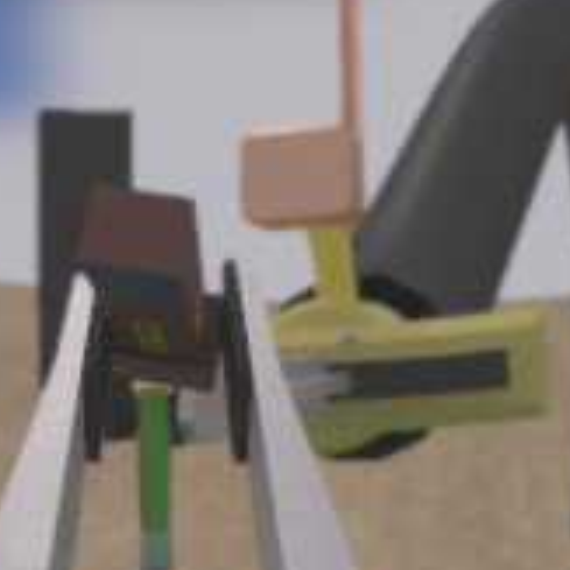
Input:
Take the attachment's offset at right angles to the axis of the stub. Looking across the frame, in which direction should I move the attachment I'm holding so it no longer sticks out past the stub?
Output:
To the left.
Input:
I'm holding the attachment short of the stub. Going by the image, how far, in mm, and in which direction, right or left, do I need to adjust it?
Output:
3.4 mm, left
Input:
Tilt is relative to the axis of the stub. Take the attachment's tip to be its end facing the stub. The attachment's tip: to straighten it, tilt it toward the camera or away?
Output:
Toward, by 22°.
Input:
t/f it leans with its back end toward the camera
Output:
true
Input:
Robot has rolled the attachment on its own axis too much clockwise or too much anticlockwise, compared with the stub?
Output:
clockwise
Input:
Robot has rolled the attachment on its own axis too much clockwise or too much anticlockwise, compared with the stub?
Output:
clockwise
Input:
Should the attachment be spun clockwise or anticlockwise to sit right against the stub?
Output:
anticlockwise
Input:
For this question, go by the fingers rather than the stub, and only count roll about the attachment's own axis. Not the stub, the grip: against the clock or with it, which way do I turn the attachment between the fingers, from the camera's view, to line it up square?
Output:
against
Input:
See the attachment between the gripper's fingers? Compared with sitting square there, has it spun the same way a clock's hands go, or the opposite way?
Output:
It has spun the same way as a clock's hands, by 11°.
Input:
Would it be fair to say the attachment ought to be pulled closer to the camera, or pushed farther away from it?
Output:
pushed
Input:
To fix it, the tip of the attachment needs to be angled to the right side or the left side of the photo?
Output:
It needs to be angled to the left side.
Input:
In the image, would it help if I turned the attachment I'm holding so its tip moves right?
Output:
No
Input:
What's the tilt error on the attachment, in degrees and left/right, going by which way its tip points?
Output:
4° right
